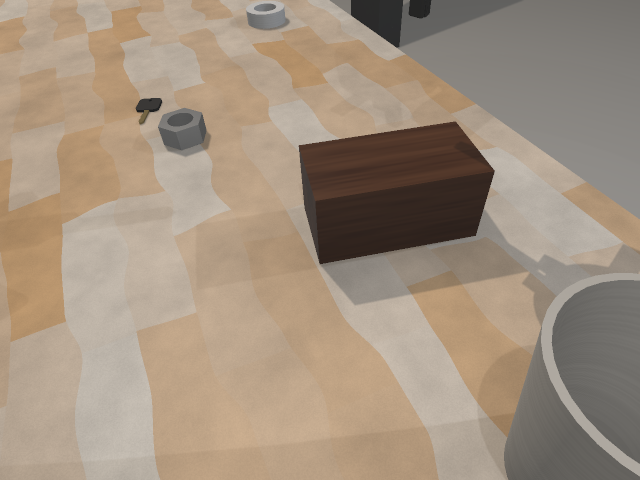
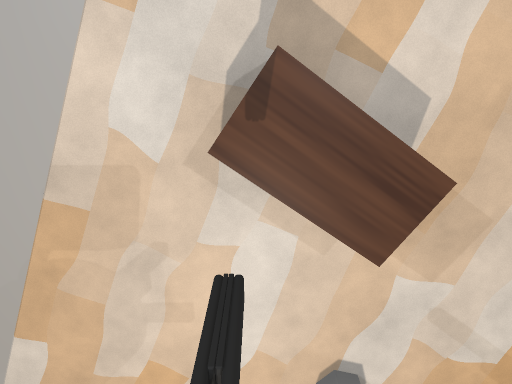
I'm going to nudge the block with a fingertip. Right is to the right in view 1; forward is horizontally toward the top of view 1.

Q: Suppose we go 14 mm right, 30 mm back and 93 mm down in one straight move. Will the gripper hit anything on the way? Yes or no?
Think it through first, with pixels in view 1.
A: Path of the gripper's tip: (418, 15) to (430, 160)
Height above the table: 133 mm to 40 mm
After 78 mm, a finger hits the block at (433, 136).
Answer: Yes
